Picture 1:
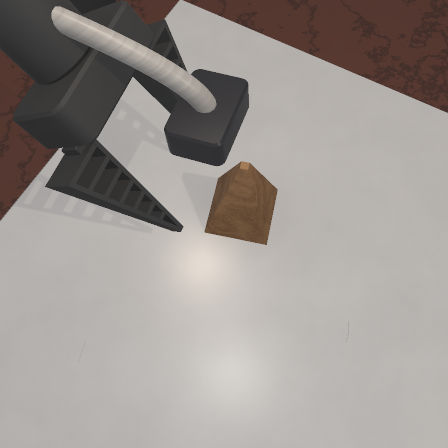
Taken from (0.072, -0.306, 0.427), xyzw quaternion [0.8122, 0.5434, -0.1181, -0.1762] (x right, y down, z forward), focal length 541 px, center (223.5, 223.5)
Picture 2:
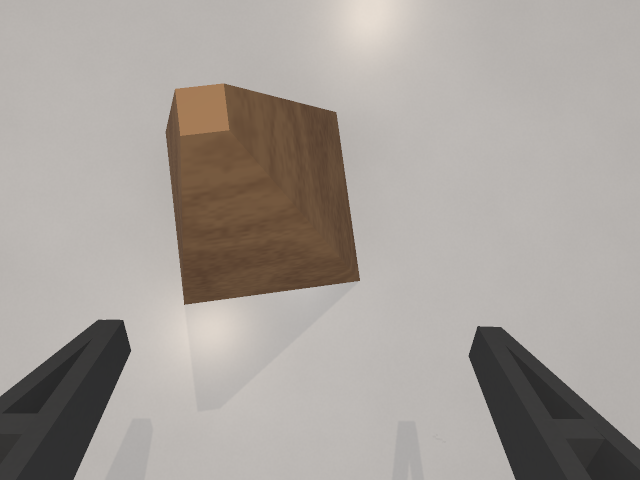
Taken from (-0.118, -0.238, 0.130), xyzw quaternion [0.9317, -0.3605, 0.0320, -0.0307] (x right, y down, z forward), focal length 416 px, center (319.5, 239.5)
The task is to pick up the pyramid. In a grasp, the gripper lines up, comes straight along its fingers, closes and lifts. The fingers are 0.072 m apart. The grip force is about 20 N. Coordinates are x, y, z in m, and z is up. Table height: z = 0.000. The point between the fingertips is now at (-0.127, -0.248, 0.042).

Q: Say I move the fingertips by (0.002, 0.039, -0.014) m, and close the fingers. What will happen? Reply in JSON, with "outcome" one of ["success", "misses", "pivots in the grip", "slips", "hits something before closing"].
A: {"outcome": "success"}

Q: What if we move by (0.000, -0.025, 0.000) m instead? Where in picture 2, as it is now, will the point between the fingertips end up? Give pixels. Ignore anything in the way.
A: (385, 430)

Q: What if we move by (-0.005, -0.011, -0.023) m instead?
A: (317, 367)

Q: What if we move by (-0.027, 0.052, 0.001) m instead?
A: (34, 239)
